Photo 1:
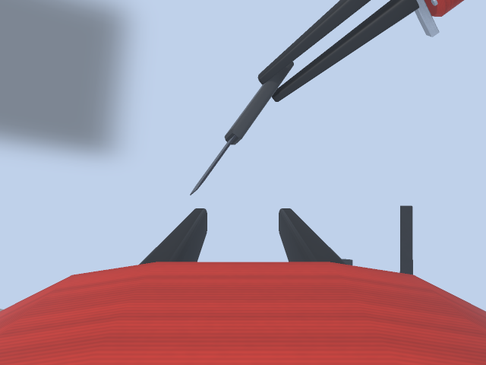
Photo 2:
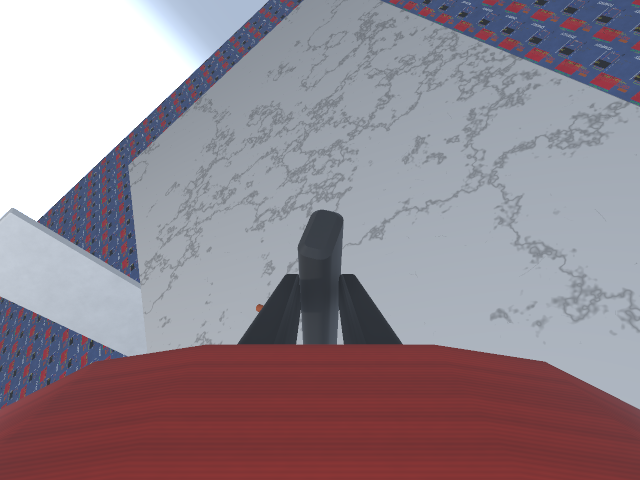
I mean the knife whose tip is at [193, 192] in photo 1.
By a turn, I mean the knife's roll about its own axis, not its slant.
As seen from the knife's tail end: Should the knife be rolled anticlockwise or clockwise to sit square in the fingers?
anticlockwise
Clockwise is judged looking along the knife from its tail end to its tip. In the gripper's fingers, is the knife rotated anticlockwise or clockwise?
clockwise
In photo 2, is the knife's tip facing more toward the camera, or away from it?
away
